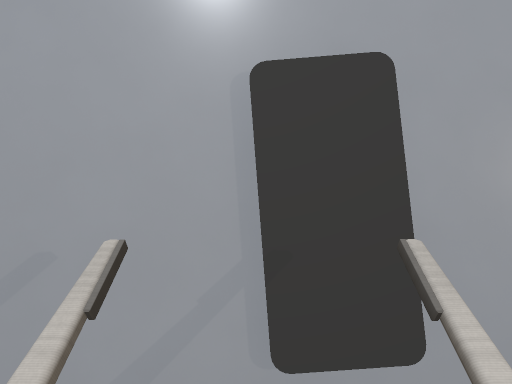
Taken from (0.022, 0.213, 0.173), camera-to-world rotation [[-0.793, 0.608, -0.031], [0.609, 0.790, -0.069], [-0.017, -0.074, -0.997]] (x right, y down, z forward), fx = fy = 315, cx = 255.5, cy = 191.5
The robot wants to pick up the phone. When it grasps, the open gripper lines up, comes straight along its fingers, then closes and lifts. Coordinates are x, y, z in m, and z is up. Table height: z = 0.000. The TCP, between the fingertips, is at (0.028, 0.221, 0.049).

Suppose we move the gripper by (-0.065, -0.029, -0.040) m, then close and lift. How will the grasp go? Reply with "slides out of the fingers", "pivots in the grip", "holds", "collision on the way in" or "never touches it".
holds

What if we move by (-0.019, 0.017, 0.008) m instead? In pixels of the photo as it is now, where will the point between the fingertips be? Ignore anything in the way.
(331, 251)

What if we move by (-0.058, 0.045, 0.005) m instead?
(458, 246)

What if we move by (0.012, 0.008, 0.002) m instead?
(249, 281)

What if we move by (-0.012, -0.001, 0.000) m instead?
(284, 223)
